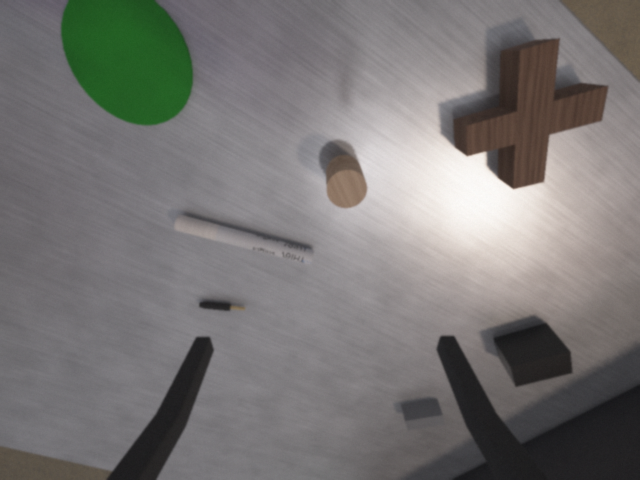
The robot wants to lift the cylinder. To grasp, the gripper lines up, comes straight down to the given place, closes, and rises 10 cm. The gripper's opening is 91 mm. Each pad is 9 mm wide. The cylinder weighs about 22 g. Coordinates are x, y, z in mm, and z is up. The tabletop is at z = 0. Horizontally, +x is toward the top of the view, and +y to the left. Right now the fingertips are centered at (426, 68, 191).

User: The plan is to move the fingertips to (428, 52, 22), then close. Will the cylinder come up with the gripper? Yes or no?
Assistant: Yes
